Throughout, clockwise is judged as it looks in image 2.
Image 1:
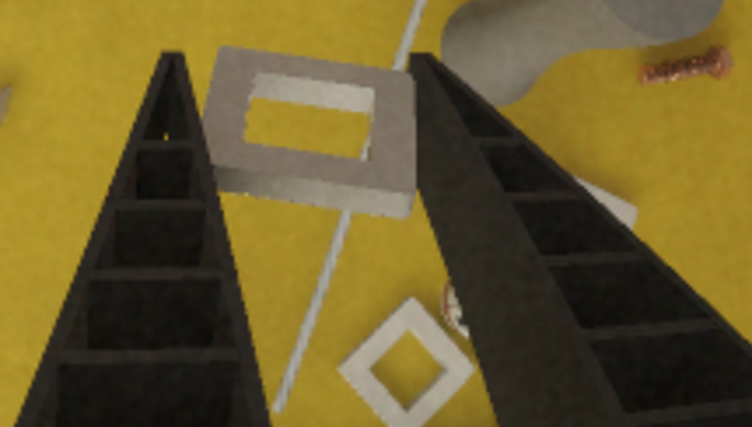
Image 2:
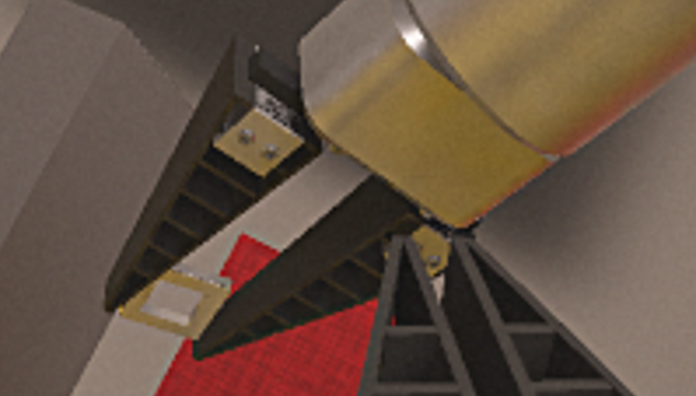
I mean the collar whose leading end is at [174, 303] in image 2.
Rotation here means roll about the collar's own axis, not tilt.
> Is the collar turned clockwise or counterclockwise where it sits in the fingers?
Counterclockwise
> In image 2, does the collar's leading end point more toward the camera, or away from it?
Toward
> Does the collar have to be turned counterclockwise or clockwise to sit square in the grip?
Clockwise
